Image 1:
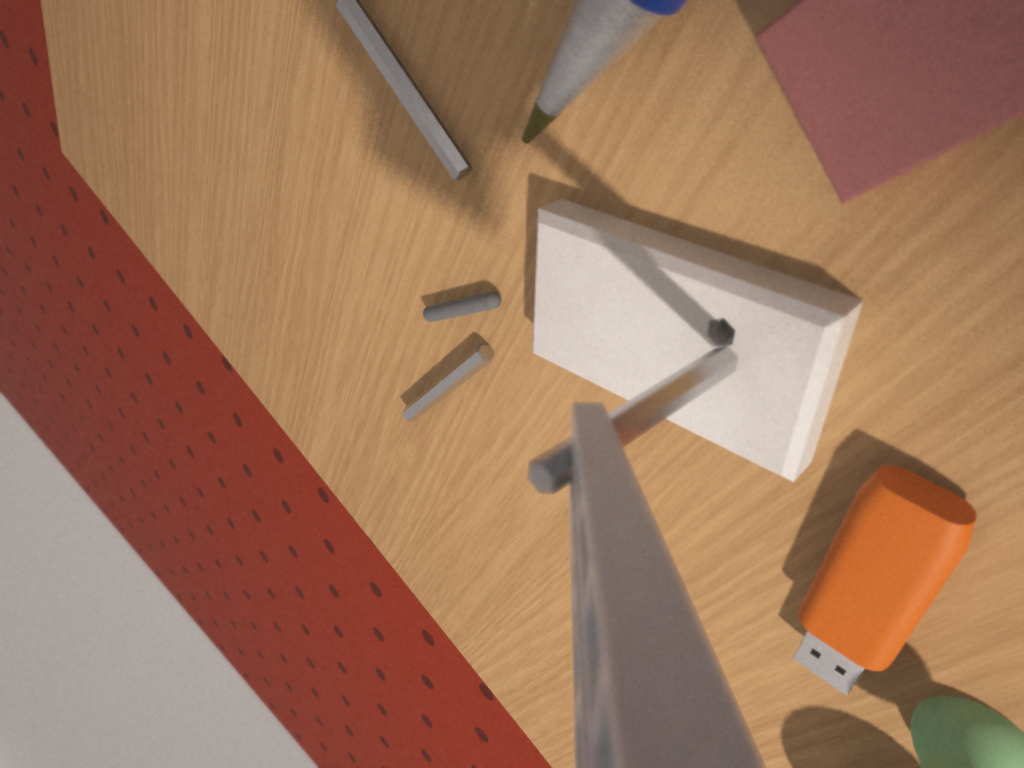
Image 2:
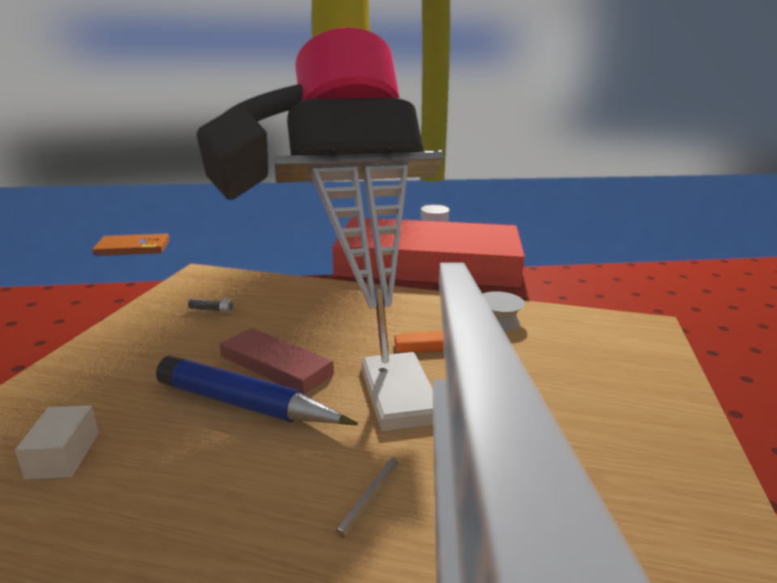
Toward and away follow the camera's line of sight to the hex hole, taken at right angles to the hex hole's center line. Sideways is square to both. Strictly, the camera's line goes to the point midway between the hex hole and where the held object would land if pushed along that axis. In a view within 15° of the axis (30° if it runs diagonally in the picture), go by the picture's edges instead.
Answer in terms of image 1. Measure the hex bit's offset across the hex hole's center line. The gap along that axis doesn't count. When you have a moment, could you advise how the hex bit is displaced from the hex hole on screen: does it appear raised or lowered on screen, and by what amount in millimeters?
Lowered, 4.2 mm

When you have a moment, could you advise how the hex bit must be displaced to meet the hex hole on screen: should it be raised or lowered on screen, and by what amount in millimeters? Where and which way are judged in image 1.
Raised, 4.2 mm

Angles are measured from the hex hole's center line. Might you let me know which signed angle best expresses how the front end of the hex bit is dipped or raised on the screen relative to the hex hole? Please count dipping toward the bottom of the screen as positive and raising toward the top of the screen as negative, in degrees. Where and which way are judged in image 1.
+3°

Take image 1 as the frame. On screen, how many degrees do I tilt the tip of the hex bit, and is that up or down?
3°, up

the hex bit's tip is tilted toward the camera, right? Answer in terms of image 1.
no
